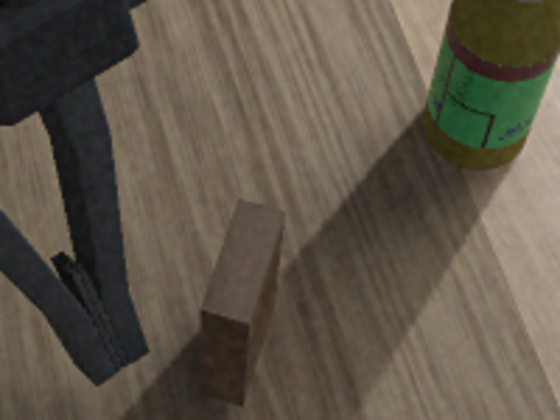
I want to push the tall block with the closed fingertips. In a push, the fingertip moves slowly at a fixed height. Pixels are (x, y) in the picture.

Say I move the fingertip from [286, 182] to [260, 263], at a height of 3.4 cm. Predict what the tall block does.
It slides along with almost no turn.
